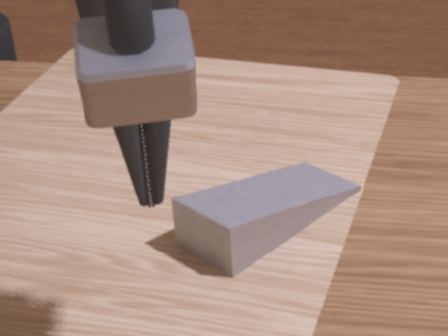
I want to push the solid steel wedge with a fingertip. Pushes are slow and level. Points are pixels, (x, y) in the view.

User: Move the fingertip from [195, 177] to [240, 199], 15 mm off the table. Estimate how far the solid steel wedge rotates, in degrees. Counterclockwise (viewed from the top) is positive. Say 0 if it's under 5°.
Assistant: 0
